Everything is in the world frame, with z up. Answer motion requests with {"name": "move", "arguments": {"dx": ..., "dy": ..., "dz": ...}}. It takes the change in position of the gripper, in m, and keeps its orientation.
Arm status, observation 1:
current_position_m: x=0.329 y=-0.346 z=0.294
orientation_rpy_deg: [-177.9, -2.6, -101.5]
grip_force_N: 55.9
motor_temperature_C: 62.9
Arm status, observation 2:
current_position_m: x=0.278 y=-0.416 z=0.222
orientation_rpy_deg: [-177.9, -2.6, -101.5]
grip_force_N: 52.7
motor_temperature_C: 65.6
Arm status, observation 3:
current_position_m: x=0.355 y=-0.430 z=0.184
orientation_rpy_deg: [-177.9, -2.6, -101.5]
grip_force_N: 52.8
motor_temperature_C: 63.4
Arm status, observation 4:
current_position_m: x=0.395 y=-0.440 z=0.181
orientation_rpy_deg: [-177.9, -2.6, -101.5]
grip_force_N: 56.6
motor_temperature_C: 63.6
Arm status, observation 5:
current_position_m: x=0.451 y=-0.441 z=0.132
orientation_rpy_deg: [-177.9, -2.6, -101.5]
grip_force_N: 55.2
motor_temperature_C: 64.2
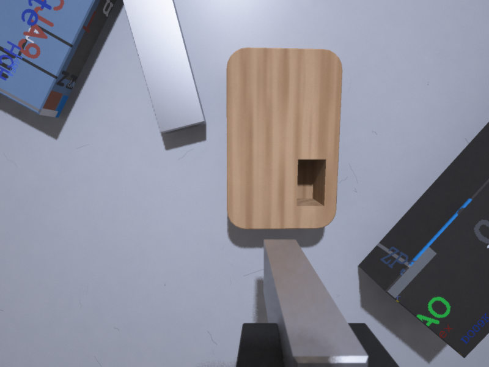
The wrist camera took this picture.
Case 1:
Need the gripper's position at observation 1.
x=0.329 y=-0.346 z=0.294
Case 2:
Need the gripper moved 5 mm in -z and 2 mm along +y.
{"name": "move", "arguments": {"dx": 0.000, "dy": 0.002, "dz": -0.005}}
